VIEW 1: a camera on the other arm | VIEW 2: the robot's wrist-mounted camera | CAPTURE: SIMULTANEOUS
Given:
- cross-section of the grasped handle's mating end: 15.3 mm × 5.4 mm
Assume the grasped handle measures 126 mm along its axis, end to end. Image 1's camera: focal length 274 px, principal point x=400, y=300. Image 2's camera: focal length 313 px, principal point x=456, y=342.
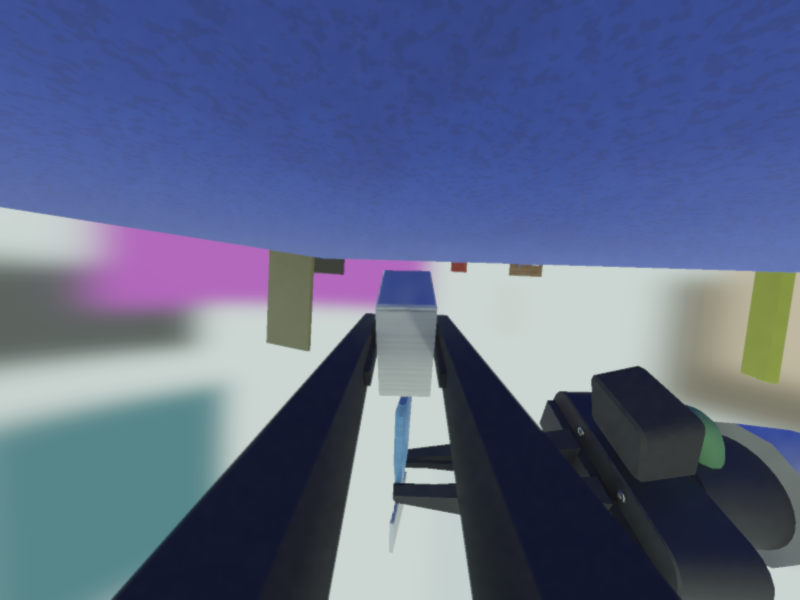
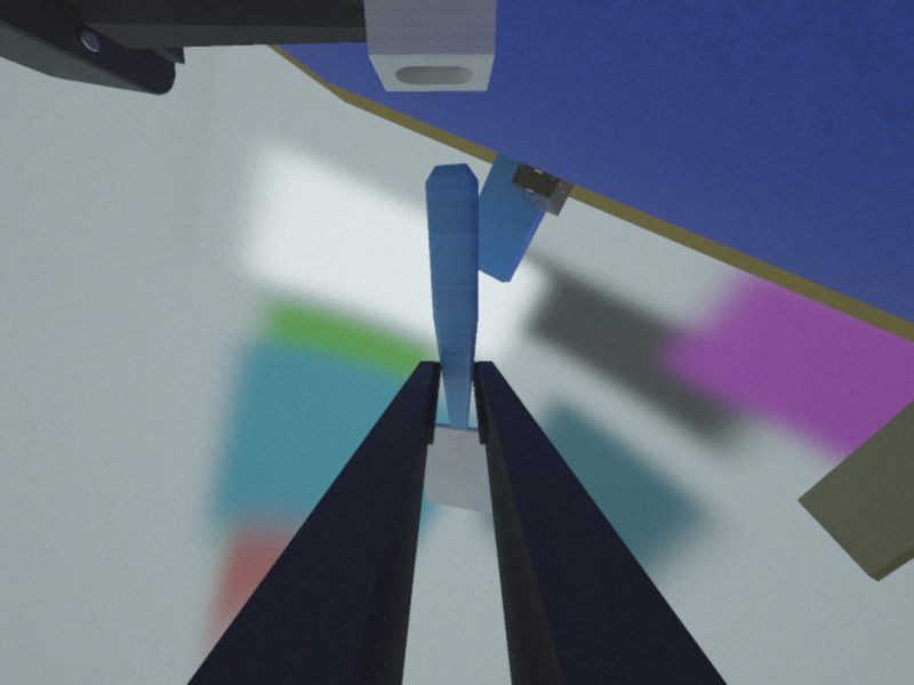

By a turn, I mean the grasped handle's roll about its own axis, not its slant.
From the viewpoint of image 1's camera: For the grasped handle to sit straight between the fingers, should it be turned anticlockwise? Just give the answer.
Yes

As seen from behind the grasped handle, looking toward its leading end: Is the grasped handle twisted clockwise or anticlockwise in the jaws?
Anticlockwise
